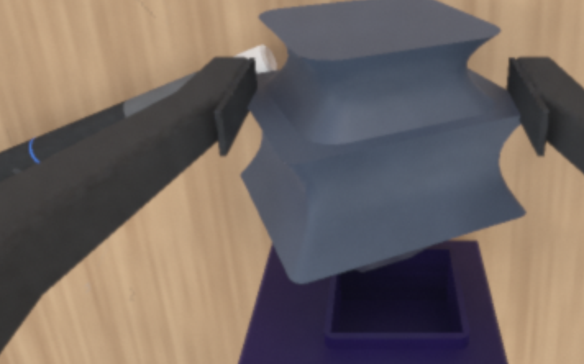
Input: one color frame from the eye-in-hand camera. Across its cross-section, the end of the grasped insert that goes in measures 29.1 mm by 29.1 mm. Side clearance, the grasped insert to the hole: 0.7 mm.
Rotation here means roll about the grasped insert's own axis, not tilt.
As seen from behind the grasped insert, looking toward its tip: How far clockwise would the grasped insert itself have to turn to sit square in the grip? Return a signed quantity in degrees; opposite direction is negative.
25
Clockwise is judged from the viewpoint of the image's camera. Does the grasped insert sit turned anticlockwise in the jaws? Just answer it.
Yes
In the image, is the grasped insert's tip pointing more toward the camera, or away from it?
Away
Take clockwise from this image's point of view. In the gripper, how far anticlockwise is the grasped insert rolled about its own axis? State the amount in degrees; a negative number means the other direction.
25
